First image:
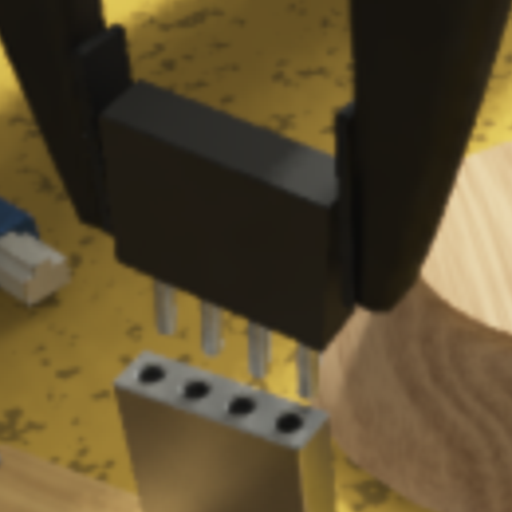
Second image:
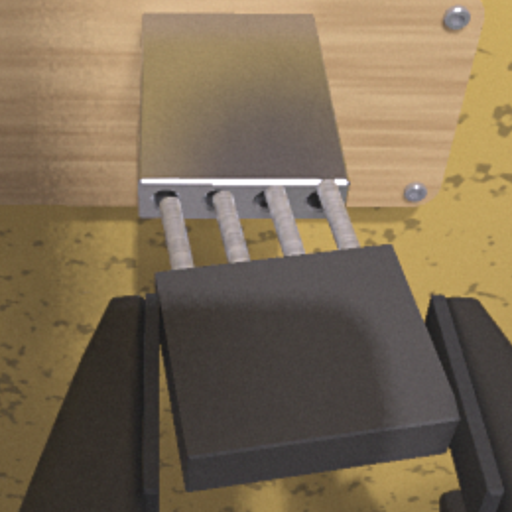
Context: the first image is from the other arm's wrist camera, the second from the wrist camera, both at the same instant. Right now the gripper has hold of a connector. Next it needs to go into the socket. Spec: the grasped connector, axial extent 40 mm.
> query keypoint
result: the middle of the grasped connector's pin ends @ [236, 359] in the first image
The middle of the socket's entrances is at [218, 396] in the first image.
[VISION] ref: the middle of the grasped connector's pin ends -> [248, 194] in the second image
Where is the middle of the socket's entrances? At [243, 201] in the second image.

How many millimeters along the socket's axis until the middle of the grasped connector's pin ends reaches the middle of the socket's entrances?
3 mm
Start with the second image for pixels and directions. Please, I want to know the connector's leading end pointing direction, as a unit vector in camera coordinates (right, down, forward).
[-0.15, -0.64, 0.75]
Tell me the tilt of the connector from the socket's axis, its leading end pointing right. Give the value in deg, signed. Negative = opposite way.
-8
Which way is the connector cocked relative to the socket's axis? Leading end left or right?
Left
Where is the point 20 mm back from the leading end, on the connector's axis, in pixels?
[281, 310]
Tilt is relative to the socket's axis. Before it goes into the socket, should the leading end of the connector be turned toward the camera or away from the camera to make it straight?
away
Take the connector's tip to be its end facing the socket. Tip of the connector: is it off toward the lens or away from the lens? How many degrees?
Toward the lens, 5°
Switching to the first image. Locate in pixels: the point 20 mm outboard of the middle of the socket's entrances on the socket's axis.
[200, 286]
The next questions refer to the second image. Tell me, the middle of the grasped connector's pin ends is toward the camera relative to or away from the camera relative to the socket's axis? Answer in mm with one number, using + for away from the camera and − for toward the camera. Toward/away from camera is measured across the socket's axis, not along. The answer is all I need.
-5
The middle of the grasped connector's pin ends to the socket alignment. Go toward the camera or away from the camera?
Away
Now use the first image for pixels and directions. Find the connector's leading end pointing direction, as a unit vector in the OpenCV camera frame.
[-0.05, 0.63, 0.78]
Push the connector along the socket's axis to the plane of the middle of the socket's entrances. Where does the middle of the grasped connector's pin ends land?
[238, 376]
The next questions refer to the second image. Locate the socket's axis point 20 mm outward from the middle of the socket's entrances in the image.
[253, 308]
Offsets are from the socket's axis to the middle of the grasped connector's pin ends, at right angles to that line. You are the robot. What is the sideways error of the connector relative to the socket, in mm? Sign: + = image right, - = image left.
+1 mm
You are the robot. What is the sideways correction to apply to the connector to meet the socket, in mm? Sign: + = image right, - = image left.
-1 mm
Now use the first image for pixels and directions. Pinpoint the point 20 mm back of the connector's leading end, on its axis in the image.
[233, 259]
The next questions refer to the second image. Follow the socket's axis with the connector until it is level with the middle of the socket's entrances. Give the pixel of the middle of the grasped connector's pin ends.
[247, 178]
